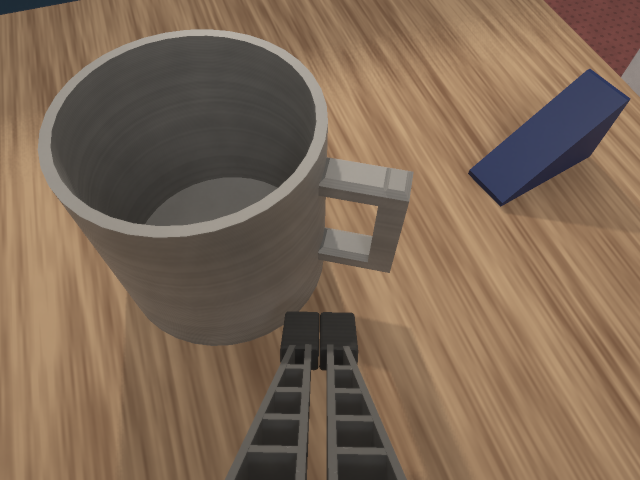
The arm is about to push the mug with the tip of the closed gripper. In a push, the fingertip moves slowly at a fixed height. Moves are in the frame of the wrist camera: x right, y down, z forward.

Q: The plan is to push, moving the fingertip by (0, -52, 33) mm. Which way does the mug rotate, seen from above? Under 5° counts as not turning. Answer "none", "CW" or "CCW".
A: CCW

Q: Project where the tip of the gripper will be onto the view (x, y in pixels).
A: (321, 173)

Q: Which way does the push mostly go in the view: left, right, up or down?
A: up

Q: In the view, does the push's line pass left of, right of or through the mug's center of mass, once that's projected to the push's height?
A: Right of it

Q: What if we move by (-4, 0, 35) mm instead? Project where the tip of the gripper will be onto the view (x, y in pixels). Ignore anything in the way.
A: (309, 307)

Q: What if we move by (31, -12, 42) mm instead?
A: (395, 276)

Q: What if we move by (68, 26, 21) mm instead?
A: (505, 383)

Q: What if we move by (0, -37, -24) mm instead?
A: (319, 201)

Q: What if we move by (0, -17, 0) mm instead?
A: (319, 268)

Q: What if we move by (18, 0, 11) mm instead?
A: (370, 316)

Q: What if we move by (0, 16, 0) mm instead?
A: (319, 370)
